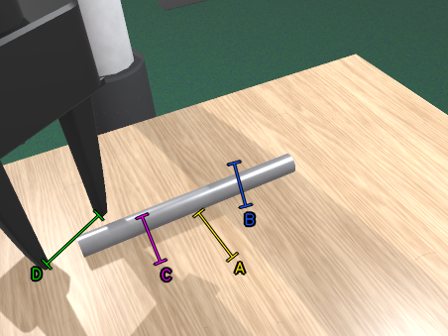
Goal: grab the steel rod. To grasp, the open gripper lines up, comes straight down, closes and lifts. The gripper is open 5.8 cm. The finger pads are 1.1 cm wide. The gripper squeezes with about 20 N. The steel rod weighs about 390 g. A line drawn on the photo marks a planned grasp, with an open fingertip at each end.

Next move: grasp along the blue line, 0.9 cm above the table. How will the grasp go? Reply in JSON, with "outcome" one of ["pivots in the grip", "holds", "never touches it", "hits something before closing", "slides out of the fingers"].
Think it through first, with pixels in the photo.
Open fingertips: (234, 163) and (245, 206)
Way in: clear.
The fingers overlap it by 0.9 cm from their tips.
Width at the pads: 2.1 cm
Once gripped, the pads press on it about 20° from head-on.
Weight: about 390 g
Center of mass: (192, 201), 4.5 cm horizontally from the middle of where it's gripped
That's more twist than the pads can resist.
Answer: {"outcome": "pivots in the grip"}
